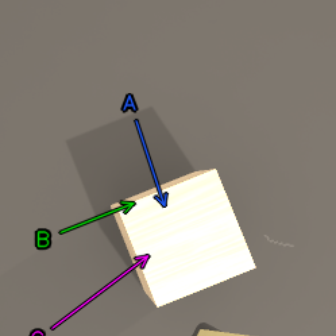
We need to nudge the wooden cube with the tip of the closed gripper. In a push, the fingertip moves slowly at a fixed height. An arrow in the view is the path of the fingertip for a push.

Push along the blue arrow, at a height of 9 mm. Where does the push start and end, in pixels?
From (136, 120) to (164, 205)

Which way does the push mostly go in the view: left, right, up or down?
down

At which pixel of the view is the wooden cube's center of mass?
(177, 234)

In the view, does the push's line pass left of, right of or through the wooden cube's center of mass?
Through it

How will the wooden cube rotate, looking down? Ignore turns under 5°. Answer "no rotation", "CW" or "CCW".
no rotation
